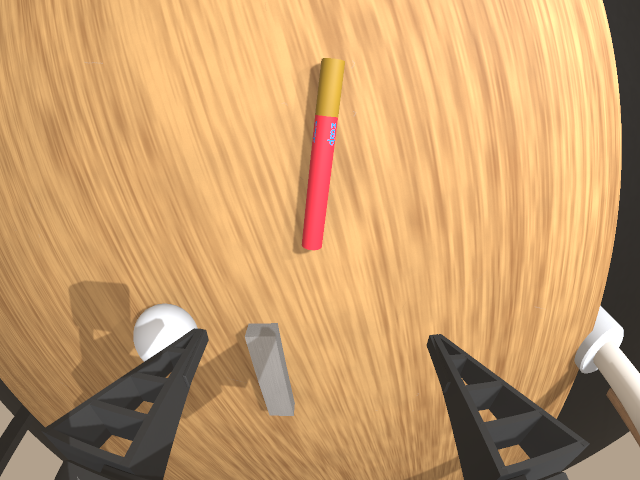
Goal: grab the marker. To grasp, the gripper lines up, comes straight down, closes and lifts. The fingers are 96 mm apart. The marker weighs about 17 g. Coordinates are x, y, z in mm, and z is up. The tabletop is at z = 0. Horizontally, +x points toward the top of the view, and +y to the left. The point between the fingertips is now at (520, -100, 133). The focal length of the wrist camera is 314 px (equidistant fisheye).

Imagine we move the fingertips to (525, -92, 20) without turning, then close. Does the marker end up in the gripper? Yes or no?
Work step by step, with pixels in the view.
Open fingertips: (244, 225) and (374, 228)
Their height above the table: 20 mm
Way in: clear.
Between the pads: nothing. They close 4 mm short of it.
Answer: No

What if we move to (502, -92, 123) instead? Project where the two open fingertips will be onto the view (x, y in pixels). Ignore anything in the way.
(207, 346) and (400, 353)

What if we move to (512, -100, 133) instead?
(211, 346) and (424, 351)

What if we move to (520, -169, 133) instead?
(368, 339) and (548, 326)

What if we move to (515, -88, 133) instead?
(187, 340) and (400, 349)
